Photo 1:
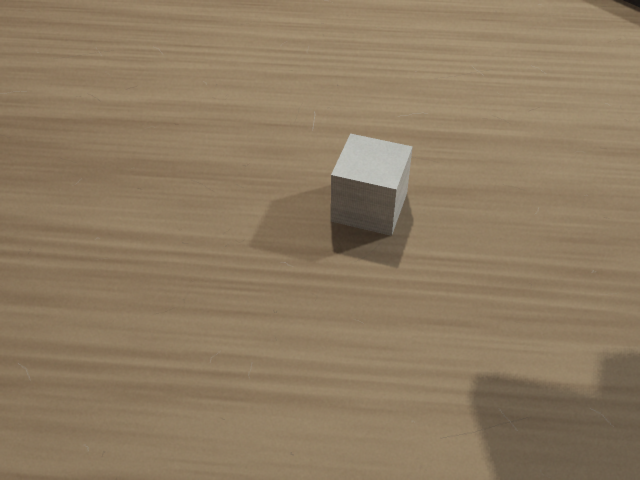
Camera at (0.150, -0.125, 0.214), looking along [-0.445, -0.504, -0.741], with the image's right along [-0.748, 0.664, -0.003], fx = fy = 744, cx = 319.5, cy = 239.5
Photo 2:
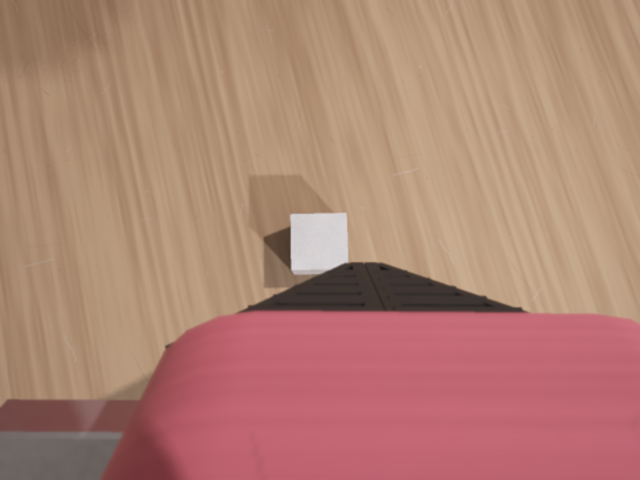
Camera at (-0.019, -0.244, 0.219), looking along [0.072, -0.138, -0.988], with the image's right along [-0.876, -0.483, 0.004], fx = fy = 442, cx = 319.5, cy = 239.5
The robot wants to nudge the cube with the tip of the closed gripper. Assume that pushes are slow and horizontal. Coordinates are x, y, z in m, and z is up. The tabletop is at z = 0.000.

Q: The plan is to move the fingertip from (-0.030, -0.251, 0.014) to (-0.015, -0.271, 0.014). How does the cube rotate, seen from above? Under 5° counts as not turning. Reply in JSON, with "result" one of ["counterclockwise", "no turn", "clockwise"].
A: {"result": "counterclockwise"}
